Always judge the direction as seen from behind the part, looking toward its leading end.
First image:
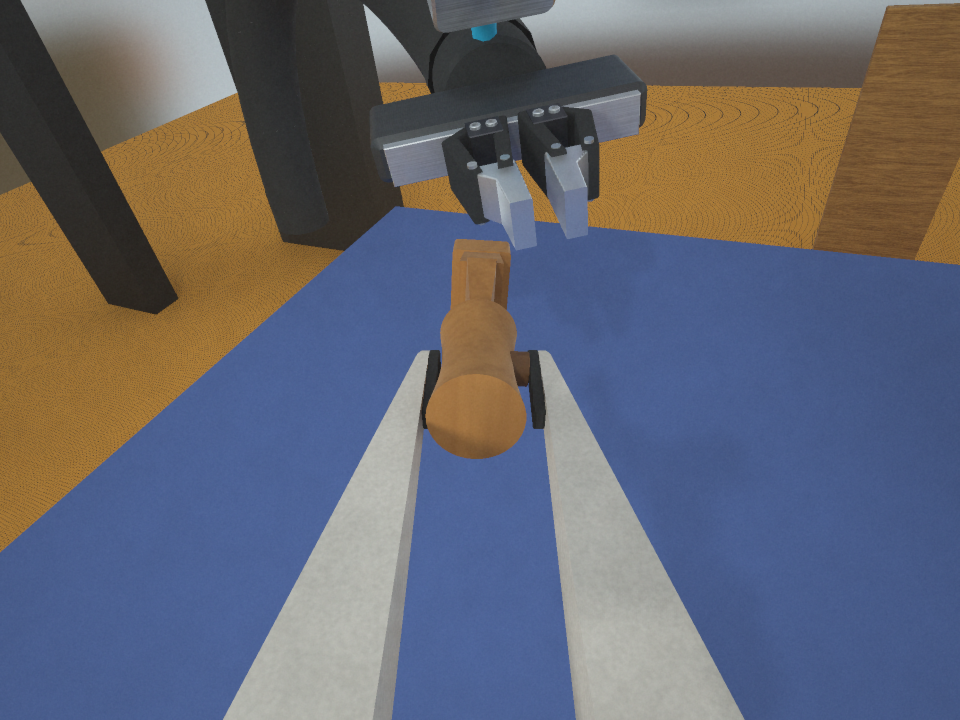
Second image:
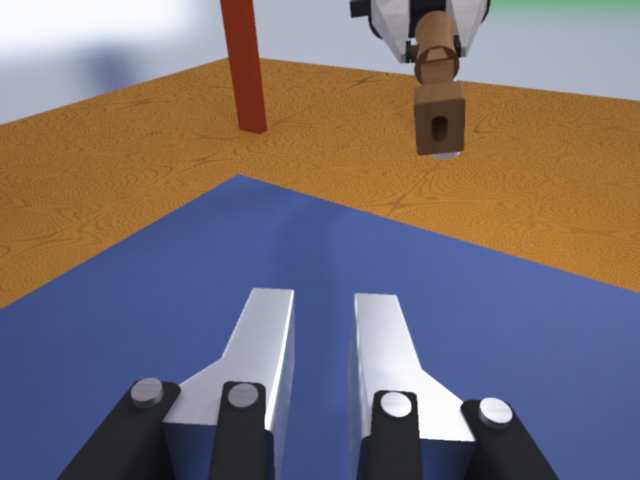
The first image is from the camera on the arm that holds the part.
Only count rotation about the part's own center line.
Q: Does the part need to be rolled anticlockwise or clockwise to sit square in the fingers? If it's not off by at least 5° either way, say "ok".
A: ok
